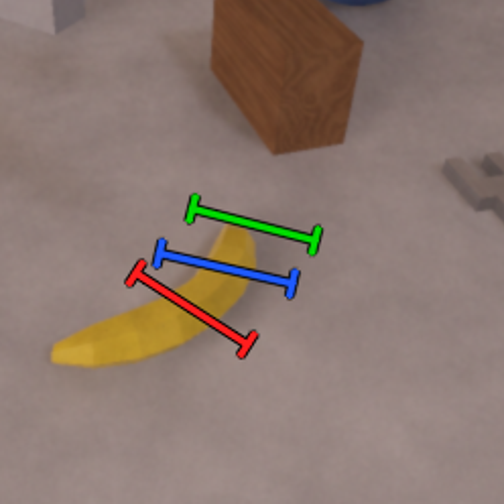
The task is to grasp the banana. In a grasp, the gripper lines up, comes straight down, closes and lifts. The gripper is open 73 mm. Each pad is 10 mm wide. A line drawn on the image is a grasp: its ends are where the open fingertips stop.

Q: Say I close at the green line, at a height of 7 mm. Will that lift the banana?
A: No.
